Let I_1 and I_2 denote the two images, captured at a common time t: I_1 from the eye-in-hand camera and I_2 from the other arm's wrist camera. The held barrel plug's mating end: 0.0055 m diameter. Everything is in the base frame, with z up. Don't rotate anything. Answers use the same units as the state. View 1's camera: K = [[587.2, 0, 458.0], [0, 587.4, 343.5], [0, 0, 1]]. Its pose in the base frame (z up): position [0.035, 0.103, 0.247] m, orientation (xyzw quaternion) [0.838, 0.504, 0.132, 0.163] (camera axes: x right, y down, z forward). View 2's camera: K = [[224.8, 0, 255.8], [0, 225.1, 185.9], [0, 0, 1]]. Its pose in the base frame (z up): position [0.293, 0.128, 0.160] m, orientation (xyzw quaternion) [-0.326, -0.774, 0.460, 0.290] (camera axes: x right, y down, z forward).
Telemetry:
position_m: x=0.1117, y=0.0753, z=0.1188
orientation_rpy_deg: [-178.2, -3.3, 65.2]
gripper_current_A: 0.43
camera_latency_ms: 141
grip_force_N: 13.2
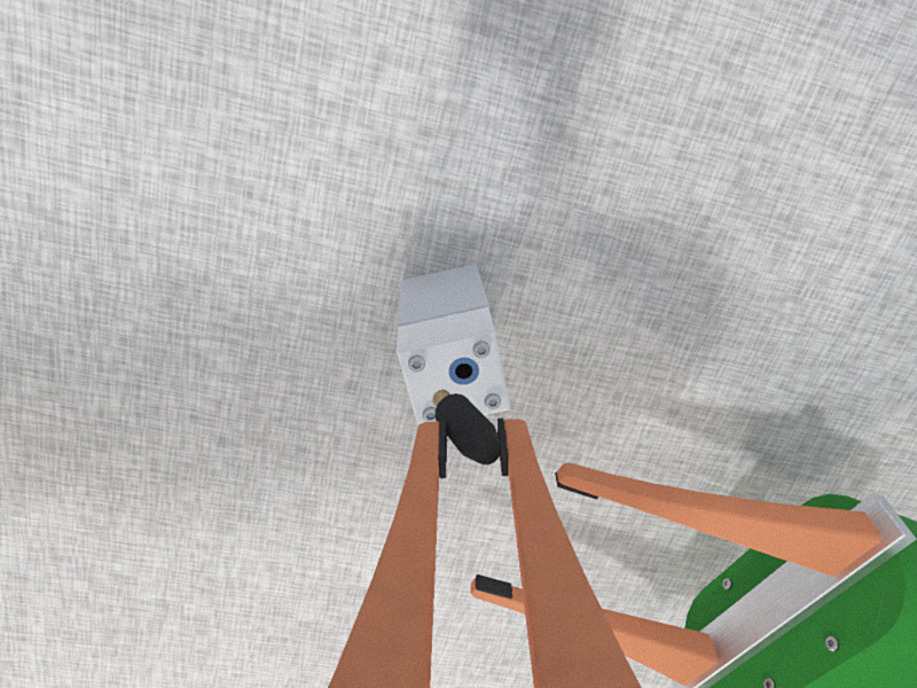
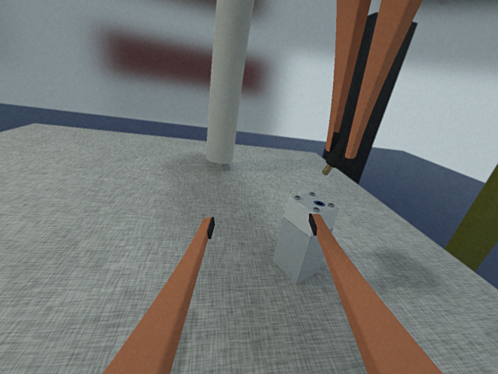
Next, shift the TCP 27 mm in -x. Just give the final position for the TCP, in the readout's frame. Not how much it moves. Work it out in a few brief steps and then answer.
Now at x=0.1117, y=0.0753, z=0.1188
Move by x=-0.0270, y=0.0000, z=0.0000
x: 0.1117 - 0.0270 = 0.0847
y: 0.0753 + 0.0000 = 0.0753
z: 0.1188 + 0.0000 = 0.1188
Final answer: x=0.0847, y=0.0753, z=0.1188
